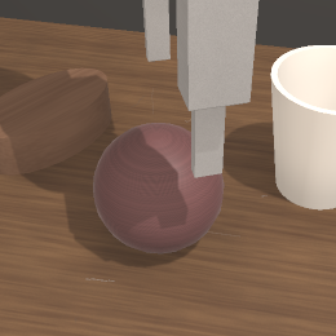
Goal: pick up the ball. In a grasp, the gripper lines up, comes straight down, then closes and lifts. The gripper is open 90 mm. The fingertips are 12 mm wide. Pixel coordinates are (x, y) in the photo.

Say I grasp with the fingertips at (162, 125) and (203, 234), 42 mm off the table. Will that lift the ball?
Yes.
